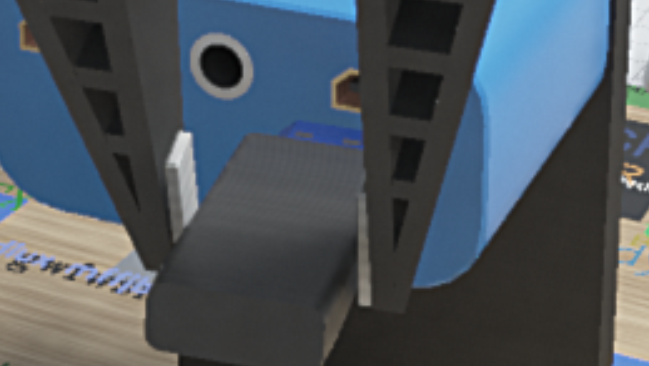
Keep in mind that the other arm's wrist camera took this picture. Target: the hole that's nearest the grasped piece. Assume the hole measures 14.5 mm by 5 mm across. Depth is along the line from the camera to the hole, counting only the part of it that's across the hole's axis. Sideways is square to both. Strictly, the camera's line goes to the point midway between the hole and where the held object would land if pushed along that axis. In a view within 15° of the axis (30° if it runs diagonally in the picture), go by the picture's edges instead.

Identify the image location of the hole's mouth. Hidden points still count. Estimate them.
[385, 96]
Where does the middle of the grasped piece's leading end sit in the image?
[333, 141]
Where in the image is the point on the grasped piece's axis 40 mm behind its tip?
[252, 293]
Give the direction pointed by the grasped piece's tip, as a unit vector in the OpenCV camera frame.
[0.15, -0.24, 0.96]
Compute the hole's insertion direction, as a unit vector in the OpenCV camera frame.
[0.34, -0.26, 0.90]
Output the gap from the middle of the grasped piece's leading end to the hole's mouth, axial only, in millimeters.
14 mm
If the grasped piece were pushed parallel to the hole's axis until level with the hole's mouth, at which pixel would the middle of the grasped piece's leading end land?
[374, 98]
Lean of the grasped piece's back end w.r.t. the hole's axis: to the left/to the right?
right
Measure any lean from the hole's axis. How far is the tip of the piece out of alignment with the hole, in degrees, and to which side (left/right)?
7 degrees, left
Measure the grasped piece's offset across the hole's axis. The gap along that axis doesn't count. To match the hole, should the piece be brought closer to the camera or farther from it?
Closer
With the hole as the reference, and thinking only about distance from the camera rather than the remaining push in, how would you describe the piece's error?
Further from the camera than the target
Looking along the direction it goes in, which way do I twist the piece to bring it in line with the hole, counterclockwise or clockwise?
Twist it 4° counterclockwise.
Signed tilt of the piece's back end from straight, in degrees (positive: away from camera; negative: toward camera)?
-9°
